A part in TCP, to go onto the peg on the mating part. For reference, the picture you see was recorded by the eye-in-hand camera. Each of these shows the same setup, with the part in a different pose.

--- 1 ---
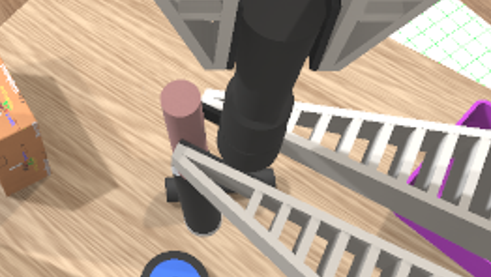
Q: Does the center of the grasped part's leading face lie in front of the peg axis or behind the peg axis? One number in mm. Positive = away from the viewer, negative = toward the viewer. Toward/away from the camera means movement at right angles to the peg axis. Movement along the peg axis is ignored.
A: -14.2
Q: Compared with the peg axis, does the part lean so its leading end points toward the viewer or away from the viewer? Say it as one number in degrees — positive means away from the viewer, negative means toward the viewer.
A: 1
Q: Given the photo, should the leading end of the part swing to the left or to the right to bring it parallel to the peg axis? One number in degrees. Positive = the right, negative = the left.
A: 5
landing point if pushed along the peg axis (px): (248, 143)
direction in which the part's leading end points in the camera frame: [0.05, 0.50, 0.87]

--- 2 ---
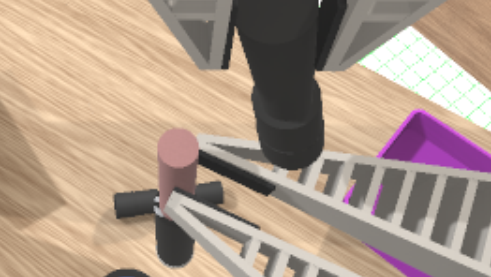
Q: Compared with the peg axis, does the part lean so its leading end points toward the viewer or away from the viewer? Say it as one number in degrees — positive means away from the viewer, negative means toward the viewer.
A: 3
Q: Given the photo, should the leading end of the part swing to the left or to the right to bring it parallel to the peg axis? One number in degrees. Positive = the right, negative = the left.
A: -10
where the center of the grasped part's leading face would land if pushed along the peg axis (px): (288, 148)
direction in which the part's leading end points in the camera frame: [0.23, 0.48, 0.85]

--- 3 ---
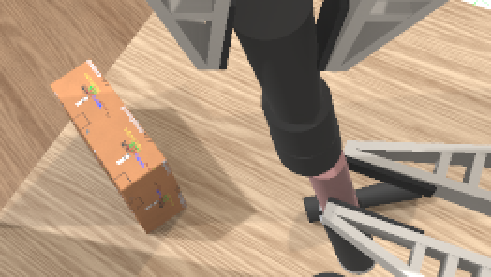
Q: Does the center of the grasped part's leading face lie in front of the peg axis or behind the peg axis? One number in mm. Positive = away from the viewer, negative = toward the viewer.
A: 0.5
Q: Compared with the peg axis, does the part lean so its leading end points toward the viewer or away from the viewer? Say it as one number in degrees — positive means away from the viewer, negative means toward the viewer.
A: -2
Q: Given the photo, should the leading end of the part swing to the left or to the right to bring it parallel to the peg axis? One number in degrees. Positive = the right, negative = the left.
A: 2
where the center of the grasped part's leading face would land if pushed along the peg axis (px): (314, 159)
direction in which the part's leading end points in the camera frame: [0.30, 0.51, 0.81]

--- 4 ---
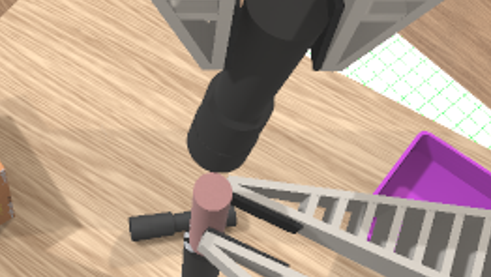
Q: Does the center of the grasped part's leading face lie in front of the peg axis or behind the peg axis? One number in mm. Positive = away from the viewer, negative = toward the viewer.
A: 4.5
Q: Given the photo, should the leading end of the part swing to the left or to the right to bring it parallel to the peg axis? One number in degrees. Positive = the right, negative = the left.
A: 7
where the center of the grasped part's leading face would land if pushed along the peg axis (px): (213, 175)
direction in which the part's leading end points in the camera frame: [-0.07, 0.50, 0.86]

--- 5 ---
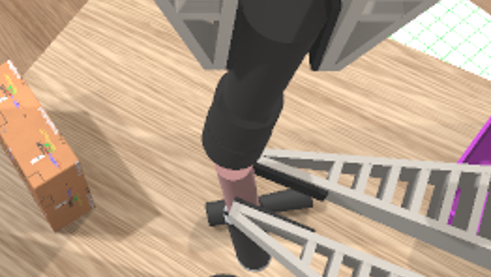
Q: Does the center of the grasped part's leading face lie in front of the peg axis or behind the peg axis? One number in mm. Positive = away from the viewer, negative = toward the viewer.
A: -5.1
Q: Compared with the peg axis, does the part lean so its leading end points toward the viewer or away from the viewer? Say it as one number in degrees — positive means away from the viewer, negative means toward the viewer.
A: 3
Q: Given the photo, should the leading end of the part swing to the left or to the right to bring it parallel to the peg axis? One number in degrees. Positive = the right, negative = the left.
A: 11
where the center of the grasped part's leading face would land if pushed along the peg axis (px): (241, 178)
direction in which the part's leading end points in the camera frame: [-0.01, 0.49, 0.87]

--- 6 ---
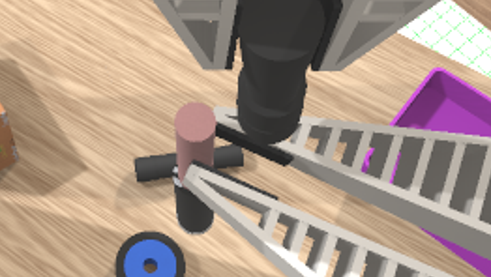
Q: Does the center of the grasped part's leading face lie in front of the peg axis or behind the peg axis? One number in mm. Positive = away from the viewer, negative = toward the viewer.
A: 4.0
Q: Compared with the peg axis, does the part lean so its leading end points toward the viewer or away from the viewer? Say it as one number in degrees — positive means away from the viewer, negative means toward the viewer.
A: 6
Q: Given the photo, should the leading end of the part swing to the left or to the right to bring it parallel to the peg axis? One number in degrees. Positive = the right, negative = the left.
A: -2
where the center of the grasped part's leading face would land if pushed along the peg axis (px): (267, 117)
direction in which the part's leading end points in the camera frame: [0.14, 0.36, 0.92]

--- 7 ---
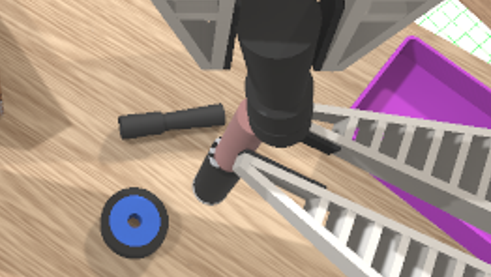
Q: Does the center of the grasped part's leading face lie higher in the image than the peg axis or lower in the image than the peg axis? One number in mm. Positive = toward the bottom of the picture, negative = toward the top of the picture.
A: 3.2
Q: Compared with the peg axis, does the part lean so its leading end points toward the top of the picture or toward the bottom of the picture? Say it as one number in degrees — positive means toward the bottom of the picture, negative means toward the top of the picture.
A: 0
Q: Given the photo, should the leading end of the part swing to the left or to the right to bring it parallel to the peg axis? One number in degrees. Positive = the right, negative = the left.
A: -11
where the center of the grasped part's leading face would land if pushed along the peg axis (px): (272, 127)
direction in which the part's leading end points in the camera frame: [0.19, 0.38, 0.91]
